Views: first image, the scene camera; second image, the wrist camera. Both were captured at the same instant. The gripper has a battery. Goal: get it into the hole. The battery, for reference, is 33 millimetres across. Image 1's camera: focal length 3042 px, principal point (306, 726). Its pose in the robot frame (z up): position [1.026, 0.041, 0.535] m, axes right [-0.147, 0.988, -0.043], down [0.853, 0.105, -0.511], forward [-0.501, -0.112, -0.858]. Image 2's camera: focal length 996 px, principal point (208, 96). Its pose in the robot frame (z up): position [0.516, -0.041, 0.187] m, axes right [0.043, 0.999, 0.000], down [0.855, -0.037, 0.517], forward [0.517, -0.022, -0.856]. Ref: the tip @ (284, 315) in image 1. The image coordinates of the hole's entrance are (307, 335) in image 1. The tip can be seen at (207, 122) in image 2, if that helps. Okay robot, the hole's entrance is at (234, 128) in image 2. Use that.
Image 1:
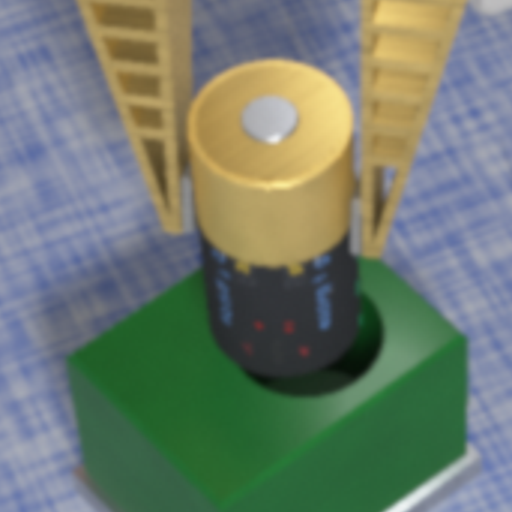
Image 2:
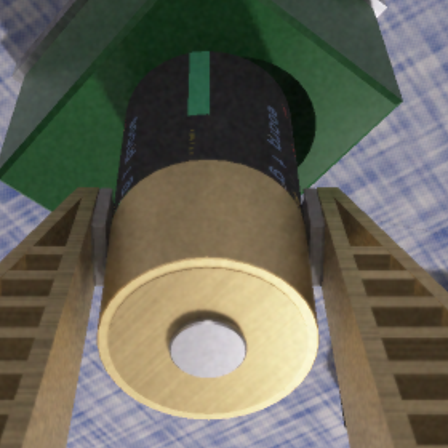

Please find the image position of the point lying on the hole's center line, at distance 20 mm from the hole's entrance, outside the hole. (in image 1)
(303, 275)
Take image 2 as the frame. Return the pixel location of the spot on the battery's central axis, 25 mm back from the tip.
(207, 197)
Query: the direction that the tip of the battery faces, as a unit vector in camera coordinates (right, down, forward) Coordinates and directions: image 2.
[0.00, -0.52, 0.86]
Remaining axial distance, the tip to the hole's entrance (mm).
2 mm
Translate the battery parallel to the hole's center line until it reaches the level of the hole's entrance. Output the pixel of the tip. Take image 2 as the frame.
(207, 116)
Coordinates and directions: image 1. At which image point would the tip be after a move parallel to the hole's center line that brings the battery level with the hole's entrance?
(285, 322)
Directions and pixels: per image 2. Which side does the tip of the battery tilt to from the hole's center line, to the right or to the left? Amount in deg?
0.0 degrees
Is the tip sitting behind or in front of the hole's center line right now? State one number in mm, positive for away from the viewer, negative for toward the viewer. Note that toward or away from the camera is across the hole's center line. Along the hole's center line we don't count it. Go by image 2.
-3
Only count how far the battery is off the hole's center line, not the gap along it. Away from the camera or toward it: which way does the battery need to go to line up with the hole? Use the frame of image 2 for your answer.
away
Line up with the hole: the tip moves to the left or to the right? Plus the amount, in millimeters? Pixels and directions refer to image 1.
4 mm right
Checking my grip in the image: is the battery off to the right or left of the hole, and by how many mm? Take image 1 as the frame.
Left, 4 mm
